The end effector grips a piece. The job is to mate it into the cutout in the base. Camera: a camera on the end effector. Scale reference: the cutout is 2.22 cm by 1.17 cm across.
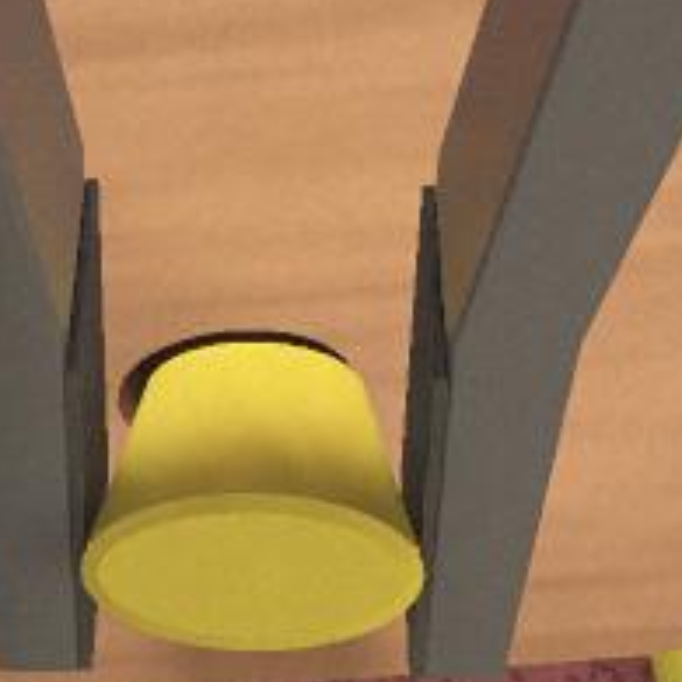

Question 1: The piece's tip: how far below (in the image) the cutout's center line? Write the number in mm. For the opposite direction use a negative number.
-1.0

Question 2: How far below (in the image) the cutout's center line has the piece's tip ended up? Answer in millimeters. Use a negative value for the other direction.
-1.0

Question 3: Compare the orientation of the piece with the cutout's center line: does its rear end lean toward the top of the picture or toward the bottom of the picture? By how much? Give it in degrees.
0 degrees

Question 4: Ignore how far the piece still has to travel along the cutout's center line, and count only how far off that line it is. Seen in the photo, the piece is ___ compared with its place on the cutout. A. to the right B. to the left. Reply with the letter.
A

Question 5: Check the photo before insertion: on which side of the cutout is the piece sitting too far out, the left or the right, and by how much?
The right, 1.8 mm

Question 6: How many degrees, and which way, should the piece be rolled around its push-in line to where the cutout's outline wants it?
6° counterclockwise.

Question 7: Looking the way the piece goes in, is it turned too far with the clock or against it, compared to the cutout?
With it

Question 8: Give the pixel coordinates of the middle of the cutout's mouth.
(237, 393)

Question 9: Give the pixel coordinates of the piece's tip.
(256, 391)

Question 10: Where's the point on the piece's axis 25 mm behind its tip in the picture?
(255, 432)

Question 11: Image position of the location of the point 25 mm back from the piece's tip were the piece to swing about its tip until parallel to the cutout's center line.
(255, 432)

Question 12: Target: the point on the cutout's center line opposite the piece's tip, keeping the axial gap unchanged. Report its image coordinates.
(236, 403)

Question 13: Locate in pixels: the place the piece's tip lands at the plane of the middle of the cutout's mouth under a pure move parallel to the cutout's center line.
(256, 382)
